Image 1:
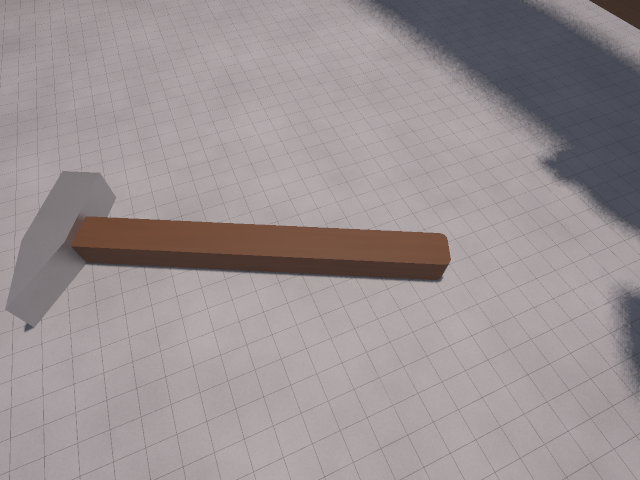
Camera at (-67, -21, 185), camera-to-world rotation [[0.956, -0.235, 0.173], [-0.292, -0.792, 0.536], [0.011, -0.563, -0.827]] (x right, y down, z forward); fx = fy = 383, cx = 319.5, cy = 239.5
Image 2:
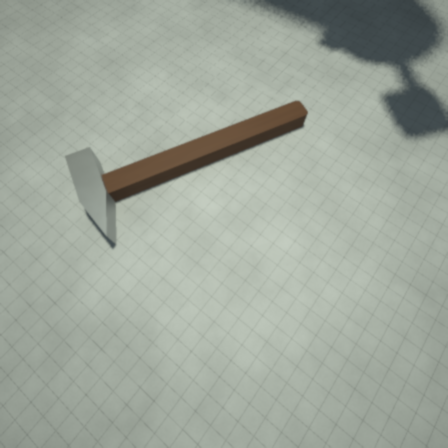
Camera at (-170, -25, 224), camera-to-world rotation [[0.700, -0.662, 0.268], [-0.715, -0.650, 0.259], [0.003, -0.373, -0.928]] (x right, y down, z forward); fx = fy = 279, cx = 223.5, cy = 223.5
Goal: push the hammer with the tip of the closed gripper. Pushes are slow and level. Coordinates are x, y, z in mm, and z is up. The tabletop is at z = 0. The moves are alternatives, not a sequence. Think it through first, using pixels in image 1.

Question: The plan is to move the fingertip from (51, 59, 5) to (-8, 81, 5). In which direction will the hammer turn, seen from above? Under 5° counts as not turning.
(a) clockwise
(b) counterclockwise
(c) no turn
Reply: Center of mass: (92, 233)
Path: (478, 257) to (364, 251)
Looking along the push, its line passes 2 mm right of the center of mass.
That leaves almost no lever to turn it.
Answer: c

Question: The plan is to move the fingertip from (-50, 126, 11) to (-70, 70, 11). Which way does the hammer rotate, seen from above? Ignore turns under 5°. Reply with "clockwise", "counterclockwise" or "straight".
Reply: Center of mass: (92, 233)
Path: (272, 201) to (257, 292)
Looking along the push, its line passes 97 mm left of the center of mass.
Pushing on the left turns it clockwise.
Answer: clockwise

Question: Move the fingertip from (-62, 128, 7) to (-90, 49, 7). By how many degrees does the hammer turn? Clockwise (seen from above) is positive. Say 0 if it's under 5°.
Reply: Center of mass: (92, 233)
Path: (252, 208) to (225, 346)
Looking along the push, its line passes 84 mm left of the center of mass.
Pushing on the left turns it clockwise.
Answer: 38

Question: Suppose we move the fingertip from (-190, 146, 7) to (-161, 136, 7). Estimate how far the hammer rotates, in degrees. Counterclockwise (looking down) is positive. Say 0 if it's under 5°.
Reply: Center of mass: (92, 233)
Path: (21, 233) to (74, 235)
The line of the push goes through the center of mass.
That leaves almost no lever to turn it.
Answer: 0
